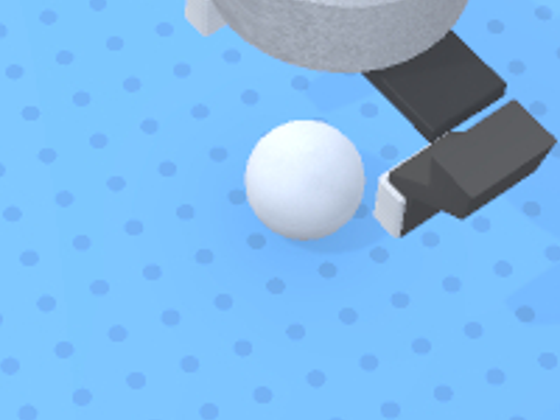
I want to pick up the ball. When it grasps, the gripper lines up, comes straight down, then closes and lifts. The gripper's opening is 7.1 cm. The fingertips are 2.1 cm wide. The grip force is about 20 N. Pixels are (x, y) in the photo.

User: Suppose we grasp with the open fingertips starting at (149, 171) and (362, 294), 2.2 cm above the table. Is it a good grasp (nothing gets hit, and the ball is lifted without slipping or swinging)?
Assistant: No.
